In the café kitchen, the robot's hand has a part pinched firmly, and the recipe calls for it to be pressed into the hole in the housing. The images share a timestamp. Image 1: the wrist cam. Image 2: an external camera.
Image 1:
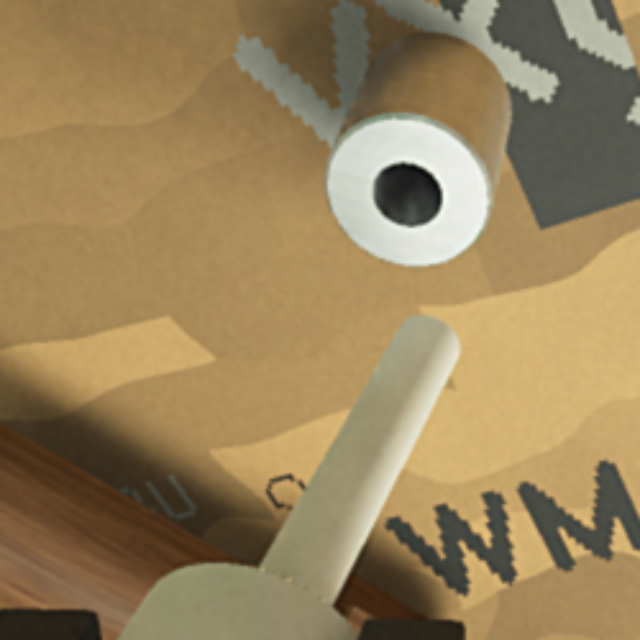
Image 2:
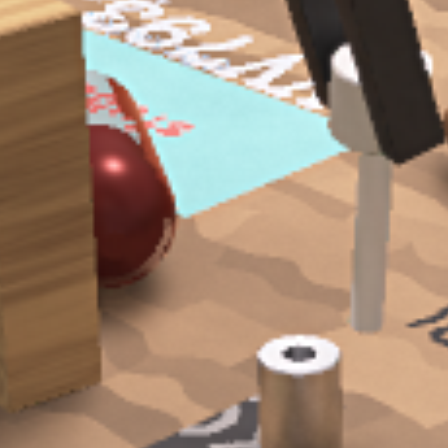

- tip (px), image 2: [366, 325]
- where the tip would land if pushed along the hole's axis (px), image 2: [366, 335]
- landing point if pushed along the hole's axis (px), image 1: [433, 328]

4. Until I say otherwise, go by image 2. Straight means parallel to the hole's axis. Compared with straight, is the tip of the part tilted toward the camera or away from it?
The tip is tilted 8° away from the camera.

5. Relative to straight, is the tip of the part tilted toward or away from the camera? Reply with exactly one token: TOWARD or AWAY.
AWAY

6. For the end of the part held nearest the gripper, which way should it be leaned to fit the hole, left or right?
left

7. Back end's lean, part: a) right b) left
a
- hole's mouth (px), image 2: [298, 353]
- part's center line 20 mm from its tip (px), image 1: [354, 478]
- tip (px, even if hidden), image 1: [430, 340]
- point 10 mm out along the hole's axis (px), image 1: [388, 254]
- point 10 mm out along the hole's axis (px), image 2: [297, 300]

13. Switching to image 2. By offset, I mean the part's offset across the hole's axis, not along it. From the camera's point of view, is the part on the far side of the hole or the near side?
The far side

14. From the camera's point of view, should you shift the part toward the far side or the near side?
The near side
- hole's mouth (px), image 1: [407, 195]
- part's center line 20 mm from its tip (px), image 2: [372, 227]
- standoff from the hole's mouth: 2.0 mm
